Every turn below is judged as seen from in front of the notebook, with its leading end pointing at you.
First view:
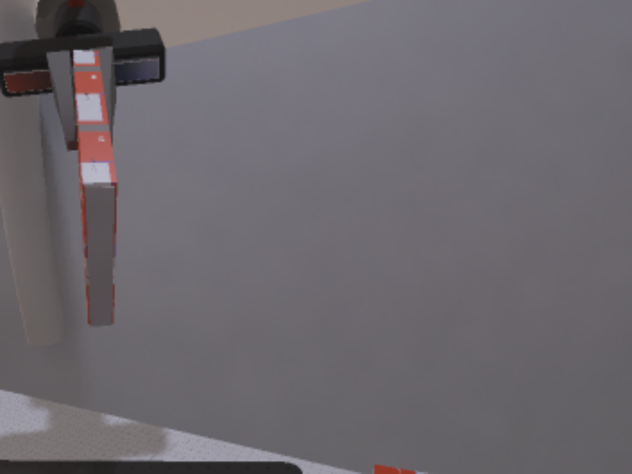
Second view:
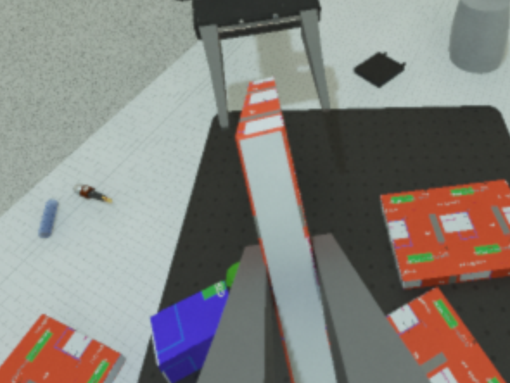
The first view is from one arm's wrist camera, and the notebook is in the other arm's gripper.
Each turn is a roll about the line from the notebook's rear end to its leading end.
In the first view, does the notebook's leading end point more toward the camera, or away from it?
Toward

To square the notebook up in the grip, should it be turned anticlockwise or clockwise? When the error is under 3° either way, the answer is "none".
Anticlockwise
